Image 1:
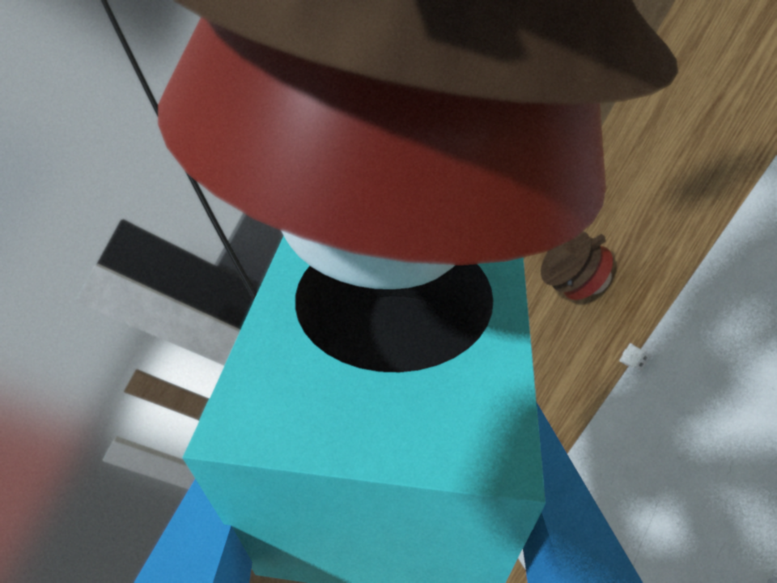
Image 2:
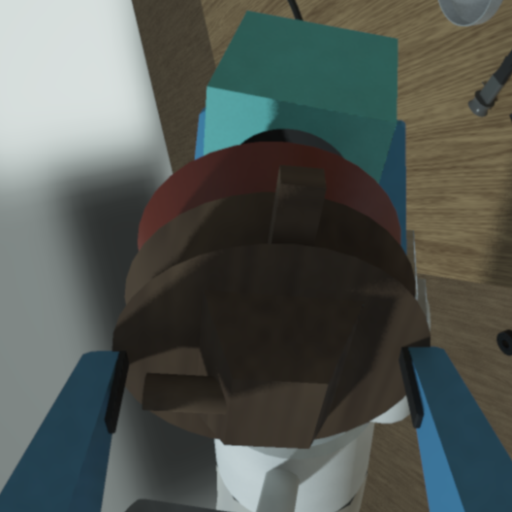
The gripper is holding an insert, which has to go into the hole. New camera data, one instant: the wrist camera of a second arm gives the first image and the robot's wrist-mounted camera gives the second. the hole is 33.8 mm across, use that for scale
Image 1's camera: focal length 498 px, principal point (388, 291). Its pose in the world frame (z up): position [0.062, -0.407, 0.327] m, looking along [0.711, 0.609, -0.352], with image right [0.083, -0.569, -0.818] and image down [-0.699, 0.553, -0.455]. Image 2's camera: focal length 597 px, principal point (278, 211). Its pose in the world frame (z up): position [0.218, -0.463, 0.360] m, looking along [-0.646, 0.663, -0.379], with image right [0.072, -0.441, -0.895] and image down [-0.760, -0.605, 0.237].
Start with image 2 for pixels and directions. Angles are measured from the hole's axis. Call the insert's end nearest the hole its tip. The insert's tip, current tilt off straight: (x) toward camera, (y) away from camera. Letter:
y

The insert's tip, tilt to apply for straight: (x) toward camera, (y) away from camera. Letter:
x

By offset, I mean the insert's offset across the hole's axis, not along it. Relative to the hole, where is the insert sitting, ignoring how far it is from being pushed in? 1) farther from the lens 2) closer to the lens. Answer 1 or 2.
2

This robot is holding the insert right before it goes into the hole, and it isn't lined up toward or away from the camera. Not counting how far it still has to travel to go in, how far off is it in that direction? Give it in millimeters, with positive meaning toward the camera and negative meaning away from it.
+2.0 mm

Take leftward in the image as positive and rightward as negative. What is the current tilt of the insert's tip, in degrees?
10°

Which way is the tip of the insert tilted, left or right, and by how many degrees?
Left, 10 degrees

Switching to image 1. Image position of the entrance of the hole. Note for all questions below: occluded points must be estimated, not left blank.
(393, 292)

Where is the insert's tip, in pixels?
(373, 226)

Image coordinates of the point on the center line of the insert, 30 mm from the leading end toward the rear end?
(411, 23)

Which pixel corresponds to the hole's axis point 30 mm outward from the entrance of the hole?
(393, 126)

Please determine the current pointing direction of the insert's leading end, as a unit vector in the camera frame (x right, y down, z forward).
[-0.17, 0.71, 0.68]

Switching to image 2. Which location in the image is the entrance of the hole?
(289, 184)

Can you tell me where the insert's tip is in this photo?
(269, 202)

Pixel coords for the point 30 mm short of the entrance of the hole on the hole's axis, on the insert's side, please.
(269, 263)

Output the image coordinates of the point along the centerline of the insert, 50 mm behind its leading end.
(272, 374)

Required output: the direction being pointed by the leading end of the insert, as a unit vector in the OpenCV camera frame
[-0.02, -0.63, 0.78]

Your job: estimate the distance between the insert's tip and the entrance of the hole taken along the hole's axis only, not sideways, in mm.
11.9 mm

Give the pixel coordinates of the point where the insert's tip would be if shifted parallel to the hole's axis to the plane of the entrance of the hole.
(276, 174)

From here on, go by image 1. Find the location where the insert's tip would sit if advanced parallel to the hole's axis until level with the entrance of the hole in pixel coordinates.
(375, 281)
